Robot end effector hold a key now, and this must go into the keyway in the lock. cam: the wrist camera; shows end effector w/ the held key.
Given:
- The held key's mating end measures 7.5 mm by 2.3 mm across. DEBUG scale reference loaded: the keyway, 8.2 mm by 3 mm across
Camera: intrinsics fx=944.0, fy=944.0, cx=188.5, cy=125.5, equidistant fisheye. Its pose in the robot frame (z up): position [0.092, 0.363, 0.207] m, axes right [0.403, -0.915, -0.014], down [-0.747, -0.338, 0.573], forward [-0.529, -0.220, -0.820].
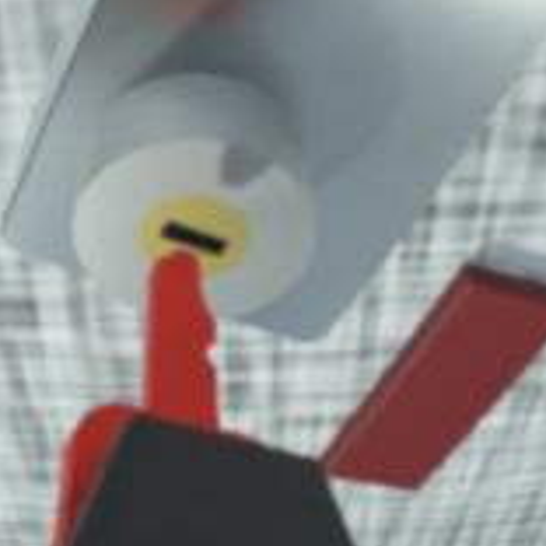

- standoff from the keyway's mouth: 6 mm
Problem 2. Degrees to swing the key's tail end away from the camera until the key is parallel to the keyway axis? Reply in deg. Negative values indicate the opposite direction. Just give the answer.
-2
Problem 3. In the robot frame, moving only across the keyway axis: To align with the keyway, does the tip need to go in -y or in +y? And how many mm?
-y, 2 mm
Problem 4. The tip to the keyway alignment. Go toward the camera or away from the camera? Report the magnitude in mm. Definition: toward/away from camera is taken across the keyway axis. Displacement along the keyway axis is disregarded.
away, 3 mm
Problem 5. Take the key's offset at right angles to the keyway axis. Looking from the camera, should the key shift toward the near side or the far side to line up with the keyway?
Far side
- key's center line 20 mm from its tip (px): (181, 402)
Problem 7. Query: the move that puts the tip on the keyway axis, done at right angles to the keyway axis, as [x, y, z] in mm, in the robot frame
[-2.2, -2.2, 0.0]
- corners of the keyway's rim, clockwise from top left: (167, 219), (230, 240), (220, 257), (157, 236)
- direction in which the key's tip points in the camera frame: [0.01, -0.60, 0.80]
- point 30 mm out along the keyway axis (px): (191, 446)
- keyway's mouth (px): (194, 238)
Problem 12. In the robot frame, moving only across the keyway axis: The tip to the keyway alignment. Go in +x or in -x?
-x
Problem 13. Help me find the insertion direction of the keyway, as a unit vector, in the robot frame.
[0.00, 0.00, -1.00]
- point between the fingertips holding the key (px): (193, 479)
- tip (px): (184, 257)
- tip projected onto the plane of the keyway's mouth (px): (185, 220)
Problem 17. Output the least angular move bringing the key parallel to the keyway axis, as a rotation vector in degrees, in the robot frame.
[-1, 1, 0]
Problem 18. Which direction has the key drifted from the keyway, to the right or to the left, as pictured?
It has drifted to the left.
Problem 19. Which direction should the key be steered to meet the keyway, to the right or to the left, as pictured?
It should be steered to the right.
